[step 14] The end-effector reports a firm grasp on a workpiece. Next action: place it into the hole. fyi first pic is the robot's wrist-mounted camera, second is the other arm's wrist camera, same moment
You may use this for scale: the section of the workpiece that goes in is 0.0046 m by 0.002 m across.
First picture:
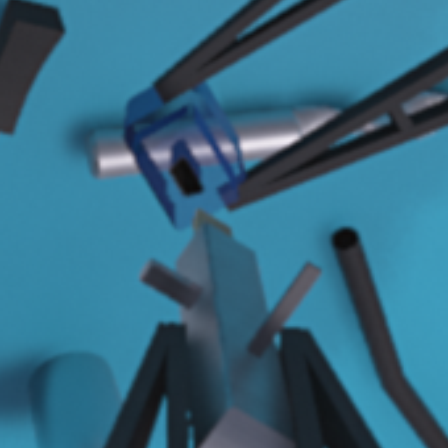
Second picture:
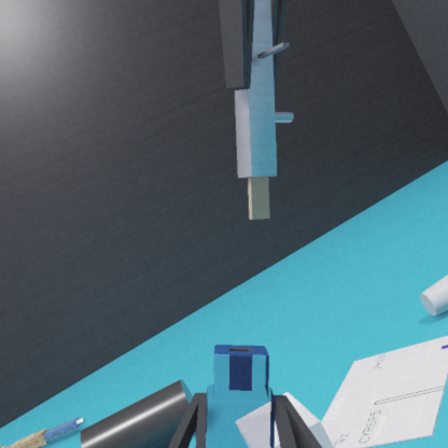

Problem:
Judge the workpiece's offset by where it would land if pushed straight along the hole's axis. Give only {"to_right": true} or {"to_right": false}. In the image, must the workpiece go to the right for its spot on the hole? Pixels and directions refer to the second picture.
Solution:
{"to_right": false}
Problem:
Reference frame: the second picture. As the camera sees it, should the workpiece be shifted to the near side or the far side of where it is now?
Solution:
the far side
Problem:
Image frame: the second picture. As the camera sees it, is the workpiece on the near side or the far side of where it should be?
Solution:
the near side
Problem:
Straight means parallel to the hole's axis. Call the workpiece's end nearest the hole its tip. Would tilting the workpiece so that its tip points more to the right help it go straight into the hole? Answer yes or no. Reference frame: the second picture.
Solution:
no
